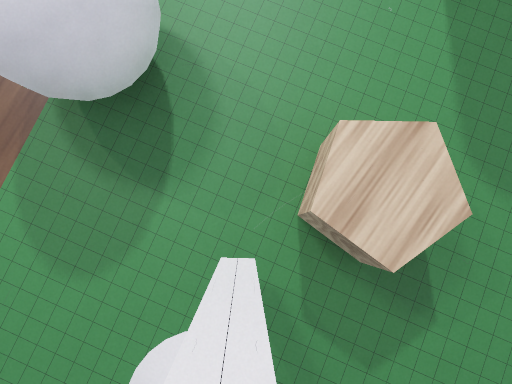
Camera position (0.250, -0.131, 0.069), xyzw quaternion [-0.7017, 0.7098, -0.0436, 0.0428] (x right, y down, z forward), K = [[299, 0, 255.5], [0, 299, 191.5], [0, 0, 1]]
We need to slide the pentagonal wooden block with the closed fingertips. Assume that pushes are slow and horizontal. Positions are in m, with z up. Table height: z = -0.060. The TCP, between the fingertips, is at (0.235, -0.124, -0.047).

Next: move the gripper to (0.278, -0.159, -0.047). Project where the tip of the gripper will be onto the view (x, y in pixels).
(326, 156)

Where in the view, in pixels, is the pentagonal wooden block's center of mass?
(372, 192)

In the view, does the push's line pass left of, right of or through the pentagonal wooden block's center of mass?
Left of it

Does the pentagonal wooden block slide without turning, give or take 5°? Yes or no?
No

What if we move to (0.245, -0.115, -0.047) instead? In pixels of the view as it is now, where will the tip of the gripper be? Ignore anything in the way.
(215, 242)

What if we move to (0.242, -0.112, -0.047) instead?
(208, 249)
